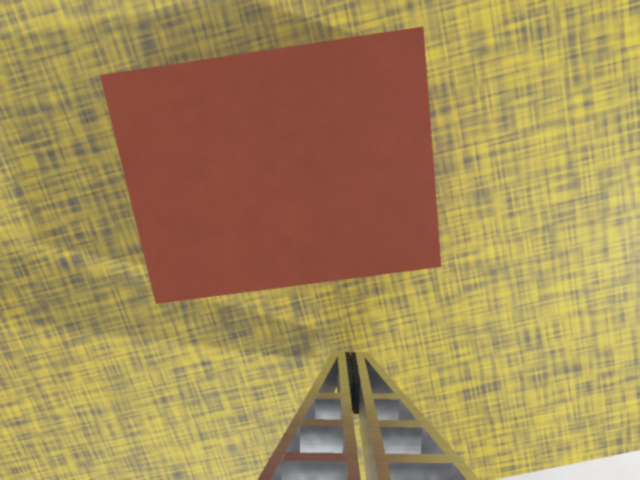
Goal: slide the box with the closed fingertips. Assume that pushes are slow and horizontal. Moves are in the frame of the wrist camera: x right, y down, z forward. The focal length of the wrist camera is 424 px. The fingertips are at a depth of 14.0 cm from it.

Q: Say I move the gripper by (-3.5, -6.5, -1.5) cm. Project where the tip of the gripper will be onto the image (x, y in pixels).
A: (234, 161)

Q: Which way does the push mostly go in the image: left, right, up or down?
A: up

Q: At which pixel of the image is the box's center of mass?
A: (283, 171)

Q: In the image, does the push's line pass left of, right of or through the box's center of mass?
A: Left of it

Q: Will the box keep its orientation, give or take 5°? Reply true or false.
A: false
